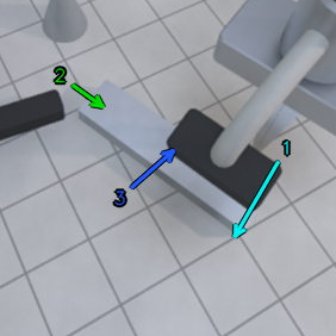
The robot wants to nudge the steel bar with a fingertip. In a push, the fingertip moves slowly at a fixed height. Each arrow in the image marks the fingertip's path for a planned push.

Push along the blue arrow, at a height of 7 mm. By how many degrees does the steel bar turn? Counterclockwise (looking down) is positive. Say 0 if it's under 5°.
0
